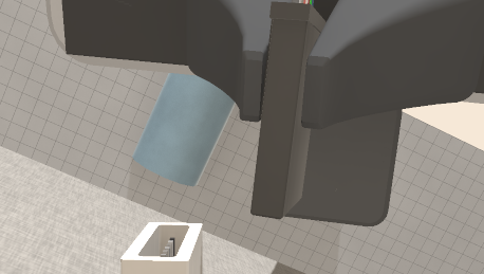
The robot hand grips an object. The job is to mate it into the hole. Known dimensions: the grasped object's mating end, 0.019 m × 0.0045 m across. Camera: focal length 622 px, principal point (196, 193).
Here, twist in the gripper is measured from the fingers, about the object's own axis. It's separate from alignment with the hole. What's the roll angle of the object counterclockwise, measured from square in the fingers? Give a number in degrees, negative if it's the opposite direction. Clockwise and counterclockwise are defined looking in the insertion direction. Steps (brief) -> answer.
Across its leading end, its midline runs from (263, 204) to (292, 208)
Square in the fingers, that would run from (263, 204) to (292, 208)
So it's rolled about 0°
So: 0
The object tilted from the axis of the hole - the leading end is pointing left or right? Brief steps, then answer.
Leading end at (277, 206)
20 mm back along its center line: (294, 70)
If it were straight, that would be at (281, 69)
The difference has a component of 13.2 px right
At about 6.98 px/mm, that's 13.2 / 6.98 = 1.9 mm
Its tail end leans asin(1.9 / 20) = 5° that way, so its leading end points left
So: Left
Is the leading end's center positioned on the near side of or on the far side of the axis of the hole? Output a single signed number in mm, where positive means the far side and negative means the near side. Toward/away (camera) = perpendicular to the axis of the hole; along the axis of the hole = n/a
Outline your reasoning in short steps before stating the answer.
Leading end at (277, 206), hole at (166, 239)
Gap along the axis ≈ 4.7 mm
Pushed straight in, it lands at (277, 237)
Its miss has a component of 3.8 px to the far side
Scale that way ≈ 1.57 px/mm
Offset = 3.8 / 1.57 = 2.4 mm
So: +2.4
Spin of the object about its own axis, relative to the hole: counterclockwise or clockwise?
Clockwise
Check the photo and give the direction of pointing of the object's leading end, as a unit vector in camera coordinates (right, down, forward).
[-0.10, 0.98, 0.18]
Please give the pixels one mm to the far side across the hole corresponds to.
1.7
